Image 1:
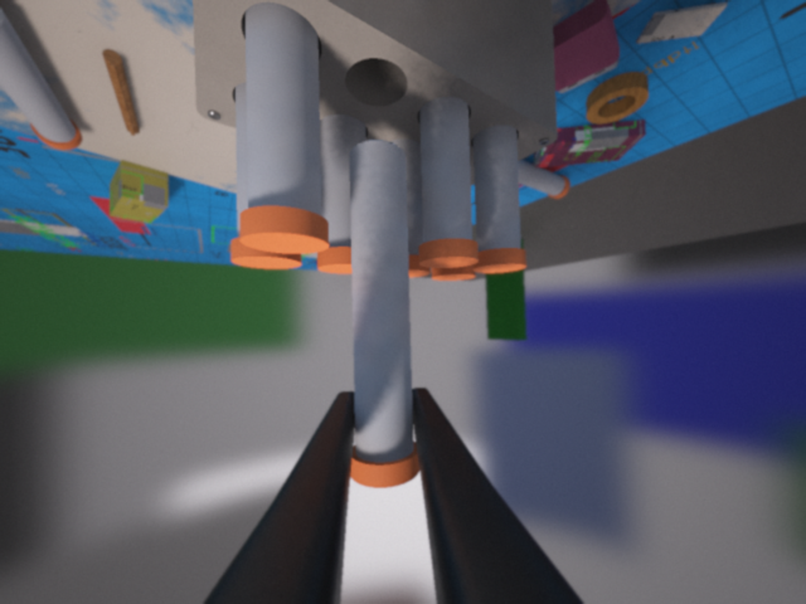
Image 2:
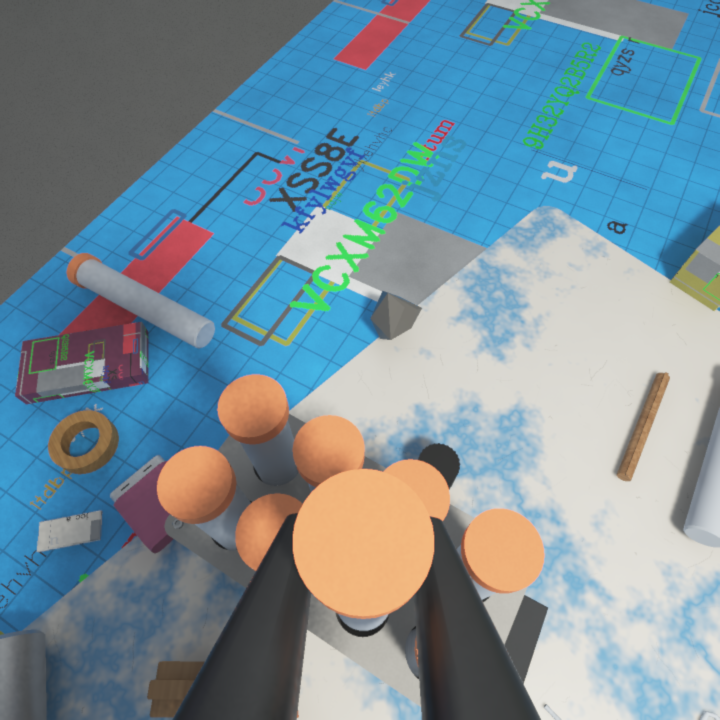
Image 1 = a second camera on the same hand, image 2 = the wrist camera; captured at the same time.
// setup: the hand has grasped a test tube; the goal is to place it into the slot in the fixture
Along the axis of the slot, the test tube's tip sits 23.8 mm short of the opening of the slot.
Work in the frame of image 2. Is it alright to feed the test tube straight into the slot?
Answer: Yes. It's lined up and straight, so push it straight in.
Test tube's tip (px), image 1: [377, 154]
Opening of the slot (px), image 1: [376, 84]
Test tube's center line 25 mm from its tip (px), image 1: [379, 228]
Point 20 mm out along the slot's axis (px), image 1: [378, 142]
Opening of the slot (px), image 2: [362, 605]
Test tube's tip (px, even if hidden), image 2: [363, 599]
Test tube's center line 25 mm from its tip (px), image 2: [363, 591]
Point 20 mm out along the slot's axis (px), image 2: [362, 600]
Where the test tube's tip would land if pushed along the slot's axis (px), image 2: [363, 605]
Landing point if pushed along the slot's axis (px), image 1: [376, 85]
